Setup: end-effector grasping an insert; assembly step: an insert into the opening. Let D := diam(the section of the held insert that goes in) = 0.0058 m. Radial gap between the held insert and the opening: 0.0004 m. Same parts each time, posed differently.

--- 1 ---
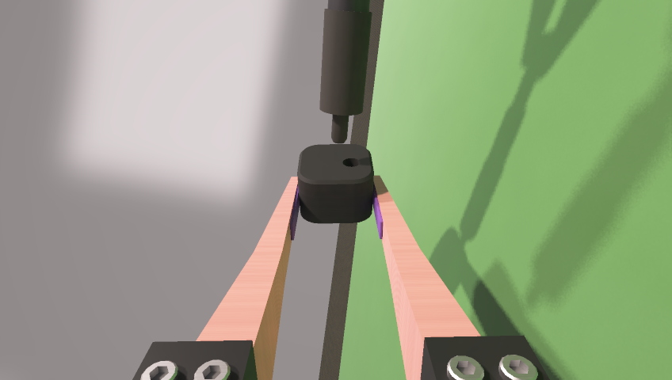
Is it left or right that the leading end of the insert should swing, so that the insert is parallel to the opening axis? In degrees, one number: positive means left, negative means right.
-4
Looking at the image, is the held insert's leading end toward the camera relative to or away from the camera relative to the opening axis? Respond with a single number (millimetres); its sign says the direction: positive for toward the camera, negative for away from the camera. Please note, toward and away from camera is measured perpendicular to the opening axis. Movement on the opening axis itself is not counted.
1.9
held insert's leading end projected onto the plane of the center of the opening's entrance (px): (339, 165)

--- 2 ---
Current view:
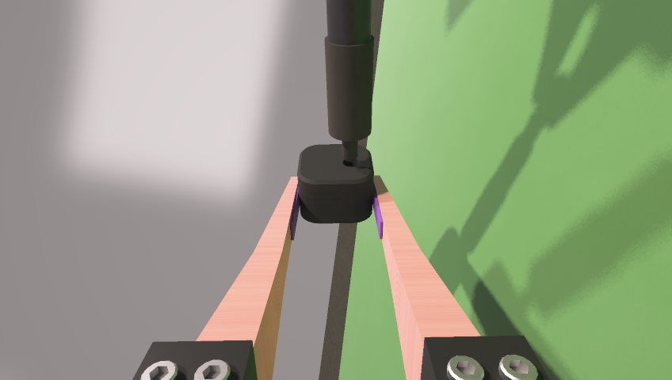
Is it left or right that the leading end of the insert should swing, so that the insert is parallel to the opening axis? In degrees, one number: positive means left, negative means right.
1
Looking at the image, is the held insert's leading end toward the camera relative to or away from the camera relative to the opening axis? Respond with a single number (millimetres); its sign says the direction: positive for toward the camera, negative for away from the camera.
2.5
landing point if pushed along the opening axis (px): (350, 165)

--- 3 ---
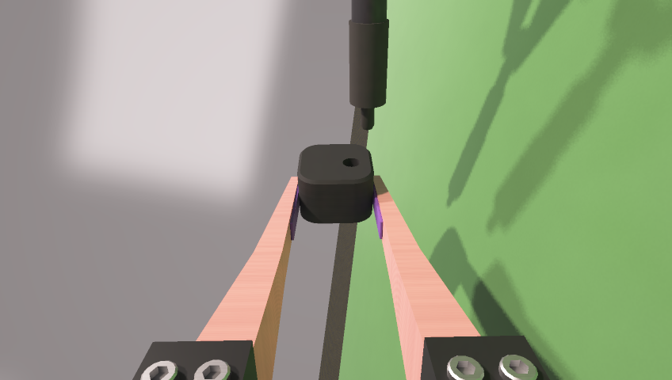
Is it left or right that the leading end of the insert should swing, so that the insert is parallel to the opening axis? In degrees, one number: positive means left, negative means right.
1
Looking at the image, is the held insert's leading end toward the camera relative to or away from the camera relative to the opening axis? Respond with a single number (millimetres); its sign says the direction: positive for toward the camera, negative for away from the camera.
-27.4
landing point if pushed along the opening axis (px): (367, 131)
